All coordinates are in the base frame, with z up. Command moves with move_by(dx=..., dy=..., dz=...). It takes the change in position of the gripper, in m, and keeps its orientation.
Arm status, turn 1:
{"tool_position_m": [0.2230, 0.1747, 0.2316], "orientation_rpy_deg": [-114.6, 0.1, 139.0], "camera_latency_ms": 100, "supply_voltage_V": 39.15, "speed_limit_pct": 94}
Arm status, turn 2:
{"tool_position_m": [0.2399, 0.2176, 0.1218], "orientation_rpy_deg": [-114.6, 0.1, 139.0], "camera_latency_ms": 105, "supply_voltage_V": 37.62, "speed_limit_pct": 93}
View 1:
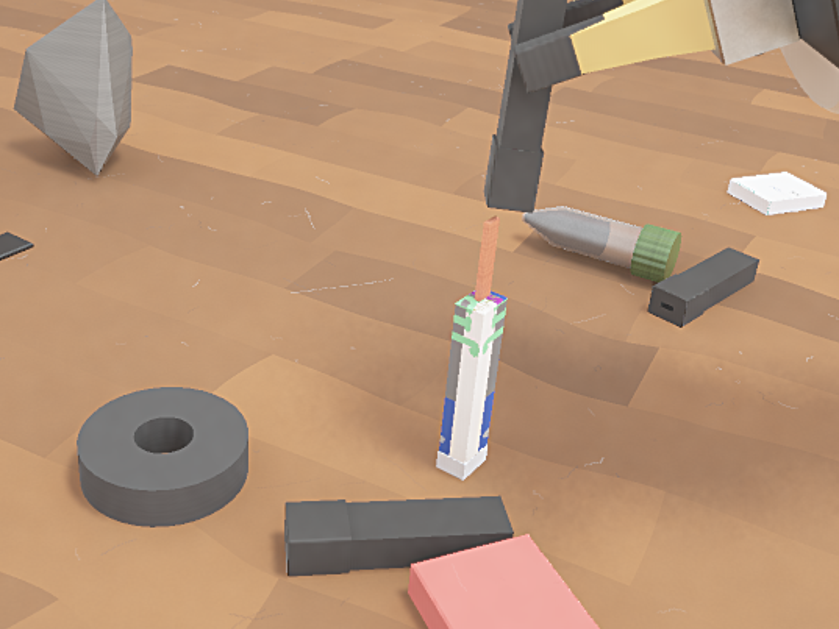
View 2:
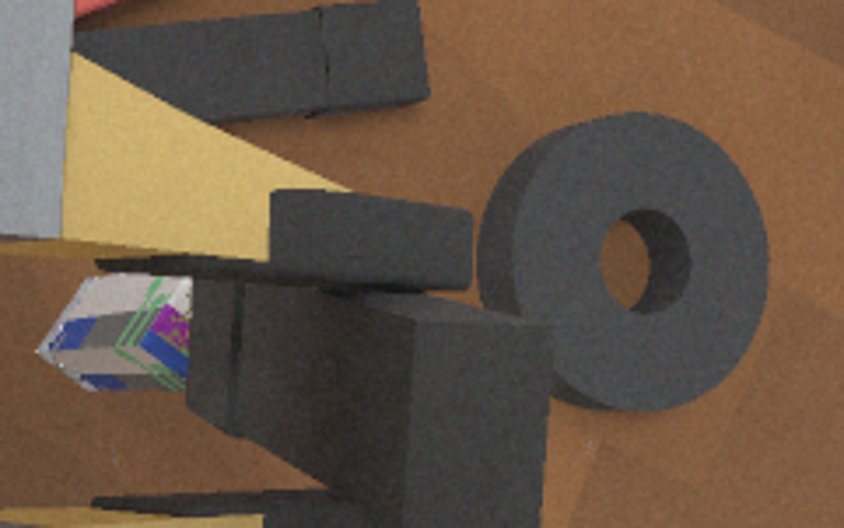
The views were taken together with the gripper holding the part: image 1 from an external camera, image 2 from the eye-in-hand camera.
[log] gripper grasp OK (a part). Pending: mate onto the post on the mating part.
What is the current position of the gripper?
[0.2399, 0.2176, 0.1218]

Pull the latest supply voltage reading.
37.62 V

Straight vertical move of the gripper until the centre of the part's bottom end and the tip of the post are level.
move_by(dx=0.0000, dy=0.0000, dz=-0.0041)

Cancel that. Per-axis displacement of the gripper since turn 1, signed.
[0.0169, 0.0429, -0.1098]

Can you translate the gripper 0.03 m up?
move_by(dx=0.0000, dy=0.0000, dz=0.0300)
